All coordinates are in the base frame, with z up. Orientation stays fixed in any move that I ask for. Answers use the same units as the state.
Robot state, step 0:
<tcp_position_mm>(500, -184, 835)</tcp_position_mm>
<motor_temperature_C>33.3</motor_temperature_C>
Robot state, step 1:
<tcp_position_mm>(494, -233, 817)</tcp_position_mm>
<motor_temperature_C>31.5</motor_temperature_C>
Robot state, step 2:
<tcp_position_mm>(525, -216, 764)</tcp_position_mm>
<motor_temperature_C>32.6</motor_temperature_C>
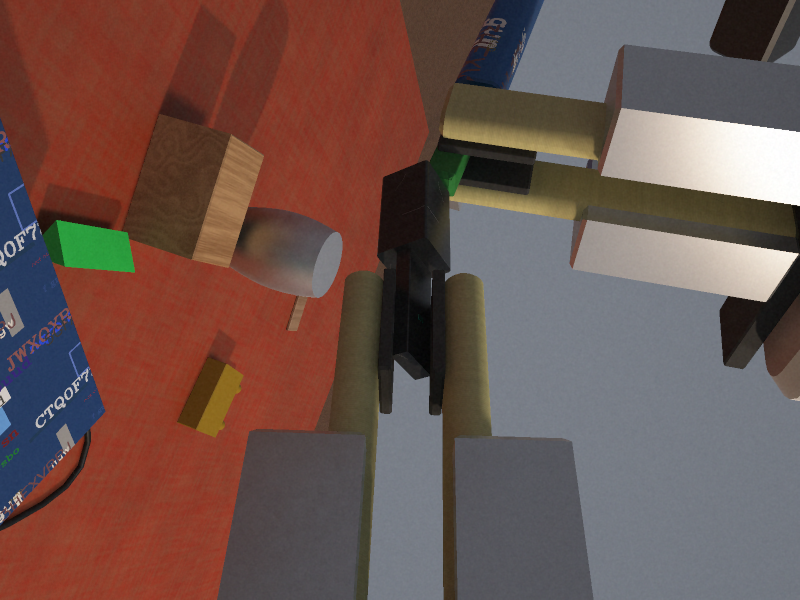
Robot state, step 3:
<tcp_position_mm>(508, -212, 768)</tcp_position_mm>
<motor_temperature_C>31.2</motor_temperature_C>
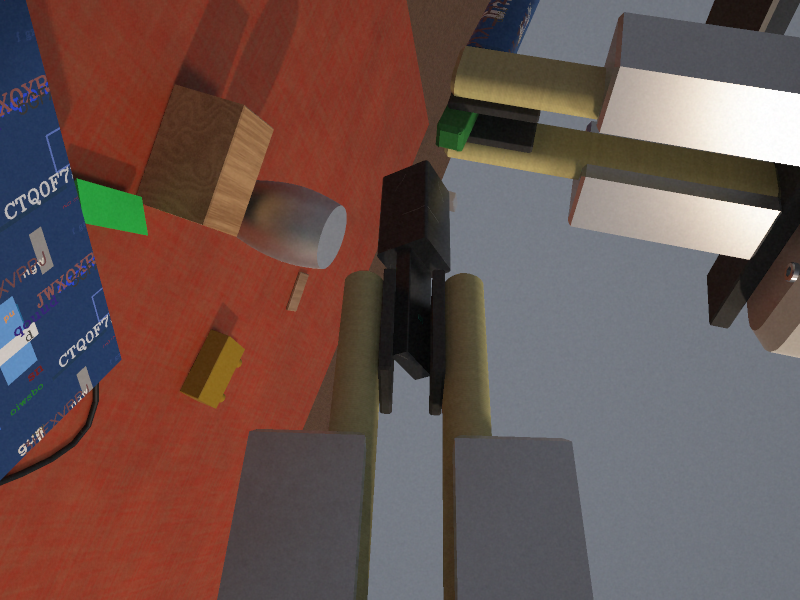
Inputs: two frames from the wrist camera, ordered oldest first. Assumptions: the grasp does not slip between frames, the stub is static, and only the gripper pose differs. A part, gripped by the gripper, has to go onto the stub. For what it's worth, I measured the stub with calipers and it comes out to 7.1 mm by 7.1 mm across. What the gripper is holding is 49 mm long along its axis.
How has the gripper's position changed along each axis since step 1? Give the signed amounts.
(14, 21, -49)
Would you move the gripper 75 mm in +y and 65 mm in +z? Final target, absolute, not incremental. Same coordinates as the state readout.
(508, -137, 833)
